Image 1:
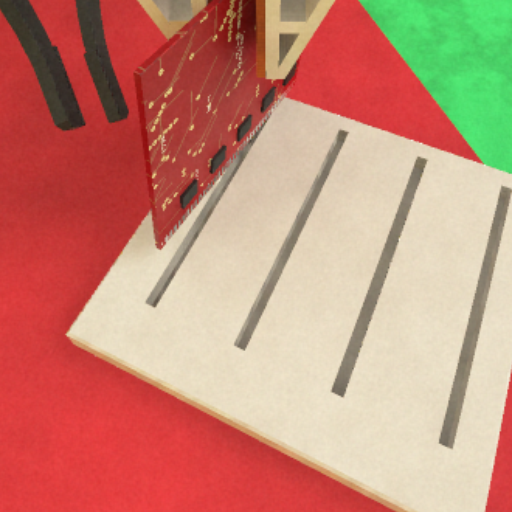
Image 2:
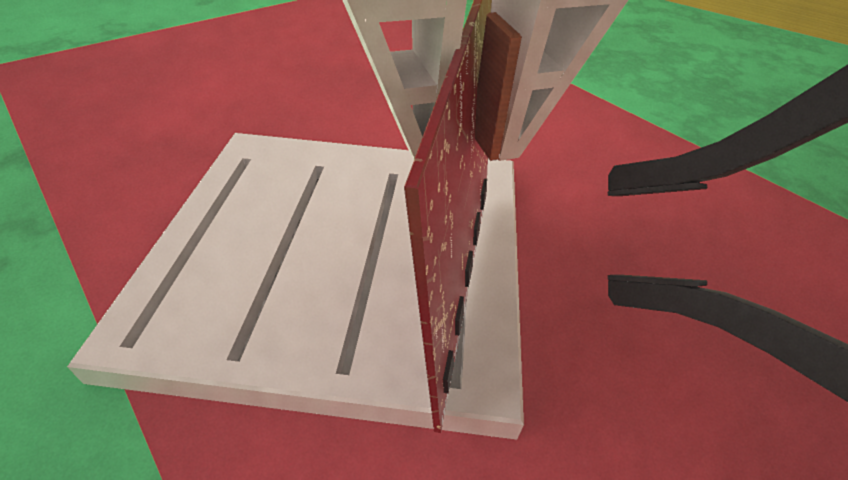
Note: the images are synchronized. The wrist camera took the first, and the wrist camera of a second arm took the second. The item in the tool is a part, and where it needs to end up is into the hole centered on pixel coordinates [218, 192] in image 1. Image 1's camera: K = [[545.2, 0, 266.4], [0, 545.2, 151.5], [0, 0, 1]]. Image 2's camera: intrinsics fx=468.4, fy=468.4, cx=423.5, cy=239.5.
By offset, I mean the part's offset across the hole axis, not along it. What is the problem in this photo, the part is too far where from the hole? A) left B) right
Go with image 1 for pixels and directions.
B
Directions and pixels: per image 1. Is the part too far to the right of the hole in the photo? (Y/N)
Y
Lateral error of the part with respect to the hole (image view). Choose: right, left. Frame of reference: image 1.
Right
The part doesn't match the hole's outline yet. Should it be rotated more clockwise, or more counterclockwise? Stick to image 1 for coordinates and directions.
It should be rotated more counterclockwise.
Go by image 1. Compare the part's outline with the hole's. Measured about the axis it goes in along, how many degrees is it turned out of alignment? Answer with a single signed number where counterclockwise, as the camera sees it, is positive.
-6 degrees
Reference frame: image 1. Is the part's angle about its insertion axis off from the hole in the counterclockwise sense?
No.
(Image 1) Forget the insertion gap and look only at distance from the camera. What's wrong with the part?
Too far from the camera.
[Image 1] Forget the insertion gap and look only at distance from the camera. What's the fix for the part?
Move it toward the camera.
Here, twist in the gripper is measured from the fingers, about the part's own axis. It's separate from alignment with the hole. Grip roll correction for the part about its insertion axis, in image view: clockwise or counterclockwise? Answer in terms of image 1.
counterclockwise
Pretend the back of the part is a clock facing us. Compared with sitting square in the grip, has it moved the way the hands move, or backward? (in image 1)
It has moved the way the hands move, 30°.
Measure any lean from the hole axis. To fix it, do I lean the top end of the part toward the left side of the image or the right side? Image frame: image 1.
Left side
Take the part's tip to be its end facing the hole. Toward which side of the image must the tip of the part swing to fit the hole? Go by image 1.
Right
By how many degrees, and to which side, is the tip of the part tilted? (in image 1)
6° to the left
